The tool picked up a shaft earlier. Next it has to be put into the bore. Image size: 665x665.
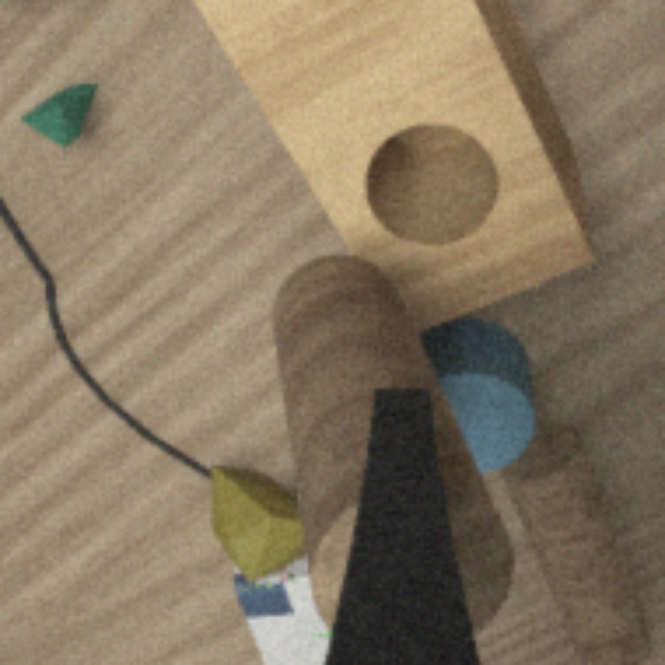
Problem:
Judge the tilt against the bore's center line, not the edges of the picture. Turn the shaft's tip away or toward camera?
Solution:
toward

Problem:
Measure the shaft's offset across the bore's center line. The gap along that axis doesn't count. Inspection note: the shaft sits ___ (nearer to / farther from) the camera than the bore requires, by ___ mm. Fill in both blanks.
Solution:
Farther from, 17 mm

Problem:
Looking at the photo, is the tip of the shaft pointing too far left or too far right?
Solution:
It's pointing too far left.

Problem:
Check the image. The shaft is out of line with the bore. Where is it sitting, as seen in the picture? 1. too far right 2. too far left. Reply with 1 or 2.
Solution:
2

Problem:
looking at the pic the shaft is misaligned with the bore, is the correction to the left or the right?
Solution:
to the right

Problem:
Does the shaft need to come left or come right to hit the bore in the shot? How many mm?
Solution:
Right, 18 mm
